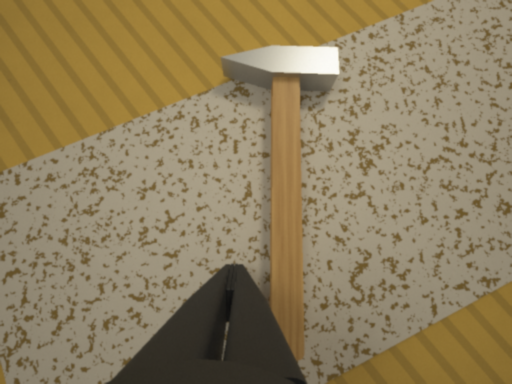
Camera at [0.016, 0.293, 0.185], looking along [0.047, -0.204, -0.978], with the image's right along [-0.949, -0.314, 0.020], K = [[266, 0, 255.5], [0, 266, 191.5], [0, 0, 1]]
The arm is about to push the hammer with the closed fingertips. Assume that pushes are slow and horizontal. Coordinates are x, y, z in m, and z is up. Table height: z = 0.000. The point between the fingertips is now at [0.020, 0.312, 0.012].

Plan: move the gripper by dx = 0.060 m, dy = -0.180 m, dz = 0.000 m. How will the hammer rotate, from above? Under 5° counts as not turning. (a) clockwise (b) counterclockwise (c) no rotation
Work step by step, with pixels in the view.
The push goes from [234, 276] to [238, 19].
In the view, it goes mostly up.
The center of mass is at [288, 84].
The push's line passes left of the center of mass.
Pushing up, left of the center of mass, turns it clockwise.
Answer: a
